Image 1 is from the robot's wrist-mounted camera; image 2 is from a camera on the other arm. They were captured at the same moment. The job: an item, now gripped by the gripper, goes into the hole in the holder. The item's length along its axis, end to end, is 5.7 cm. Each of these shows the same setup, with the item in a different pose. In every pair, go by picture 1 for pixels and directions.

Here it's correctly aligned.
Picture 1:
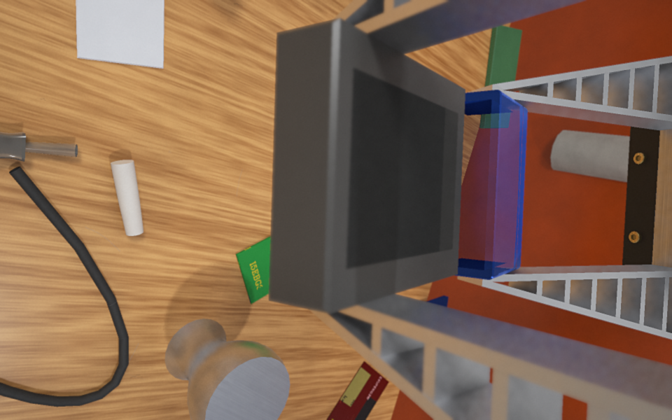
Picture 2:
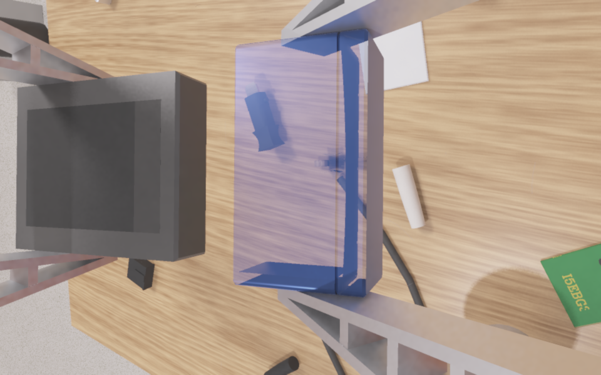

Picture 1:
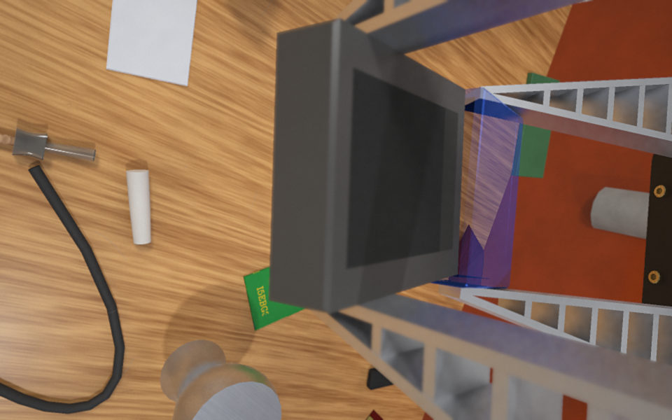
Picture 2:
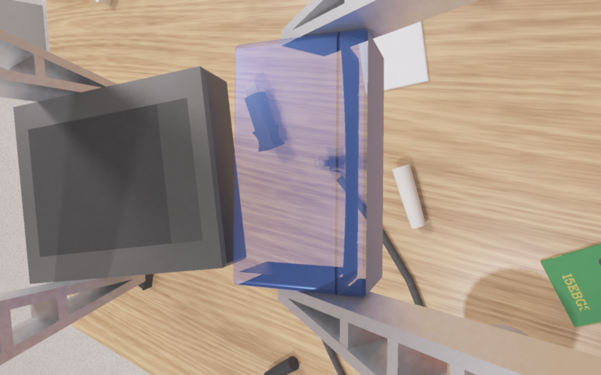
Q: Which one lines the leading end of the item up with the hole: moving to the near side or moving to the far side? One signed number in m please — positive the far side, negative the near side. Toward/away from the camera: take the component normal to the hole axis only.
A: 0.0023

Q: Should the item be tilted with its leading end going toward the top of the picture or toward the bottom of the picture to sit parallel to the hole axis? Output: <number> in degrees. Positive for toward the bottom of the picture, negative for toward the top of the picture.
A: 6

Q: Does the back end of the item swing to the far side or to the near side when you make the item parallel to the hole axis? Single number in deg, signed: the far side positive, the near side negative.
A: 8

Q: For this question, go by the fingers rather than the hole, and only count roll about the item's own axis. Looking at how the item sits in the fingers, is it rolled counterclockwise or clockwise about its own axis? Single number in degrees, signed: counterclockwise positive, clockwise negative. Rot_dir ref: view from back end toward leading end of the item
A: 0

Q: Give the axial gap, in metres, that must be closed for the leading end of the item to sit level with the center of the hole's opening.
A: 0.0063 m
